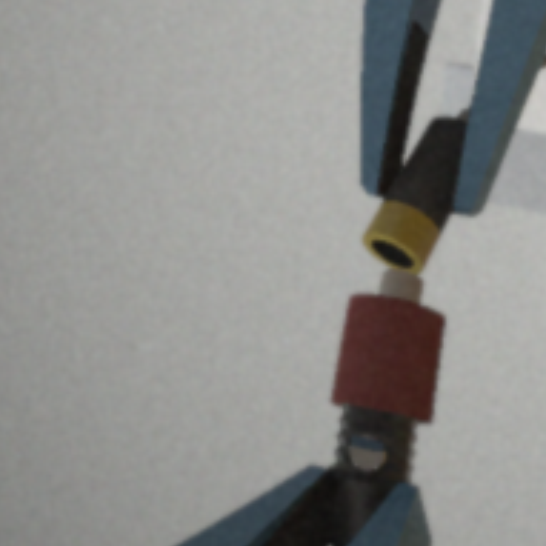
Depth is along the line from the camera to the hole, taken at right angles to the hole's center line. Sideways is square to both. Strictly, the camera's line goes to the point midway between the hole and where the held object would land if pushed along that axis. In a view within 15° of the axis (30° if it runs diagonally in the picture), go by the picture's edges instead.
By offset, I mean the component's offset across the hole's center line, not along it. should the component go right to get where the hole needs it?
no

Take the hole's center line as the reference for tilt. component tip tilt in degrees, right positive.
-16

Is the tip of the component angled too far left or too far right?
Too far left

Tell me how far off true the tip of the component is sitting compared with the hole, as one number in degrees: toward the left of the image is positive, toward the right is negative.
16°

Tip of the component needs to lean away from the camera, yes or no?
Yes

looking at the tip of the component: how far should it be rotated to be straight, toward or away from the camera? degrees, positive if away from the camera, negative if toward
+5°

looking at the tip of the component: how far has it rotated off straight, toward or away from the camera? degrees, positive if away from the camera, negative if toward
-5°
